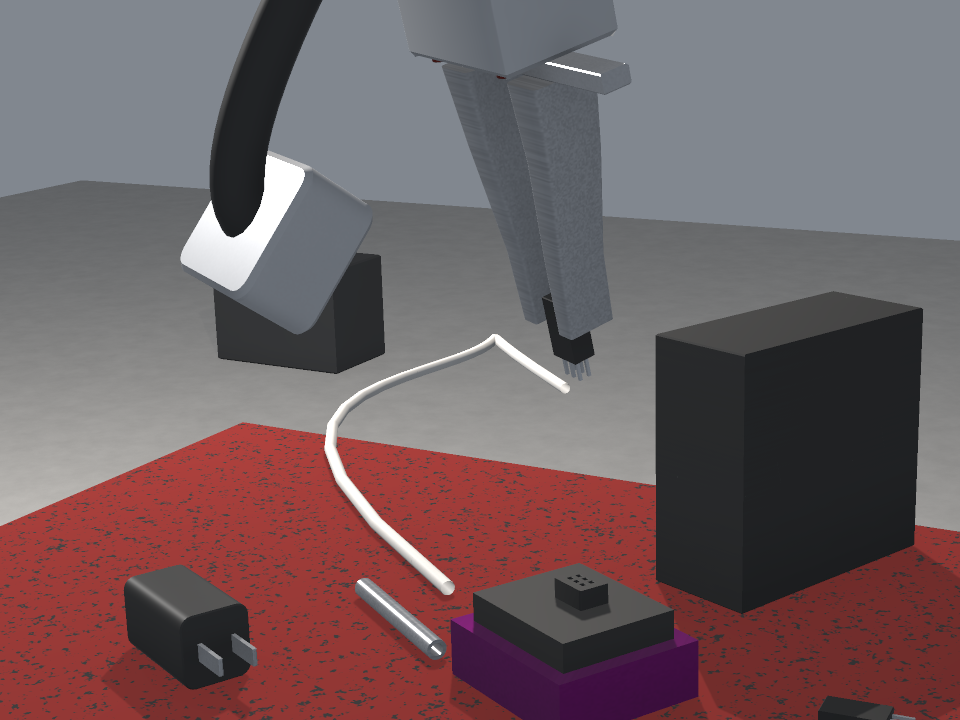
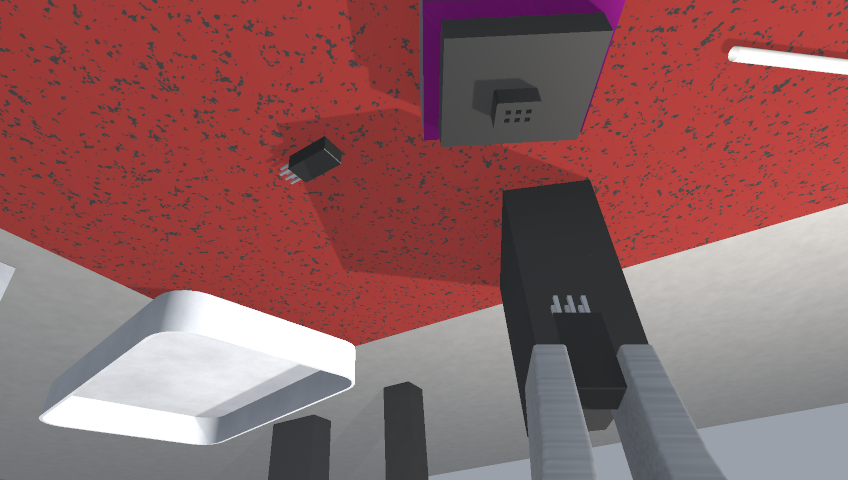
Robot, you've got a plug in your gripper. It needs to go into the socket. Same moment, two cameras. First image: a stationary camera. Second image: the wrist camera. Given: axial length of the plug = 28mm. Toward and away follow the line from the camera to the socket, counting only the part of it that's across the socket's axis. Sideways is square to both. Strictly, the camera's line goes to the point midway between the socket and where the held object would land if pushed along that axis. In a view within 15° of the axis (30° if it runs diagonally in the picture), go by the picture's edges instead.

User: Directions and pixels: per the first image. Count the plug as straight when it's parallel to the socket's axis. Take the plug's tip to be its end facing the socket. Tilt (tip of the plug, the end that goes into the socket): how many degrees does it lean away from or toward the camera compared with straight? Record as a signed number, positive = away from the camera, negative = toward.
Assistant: 13°

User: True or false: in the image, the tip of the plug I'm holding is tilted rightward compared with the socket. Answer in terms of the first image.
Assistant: True

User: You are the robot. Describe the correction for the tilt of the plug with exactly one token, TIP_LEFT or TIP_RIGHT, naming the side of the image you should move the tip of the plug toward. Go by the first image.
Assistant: TIP_LEFT
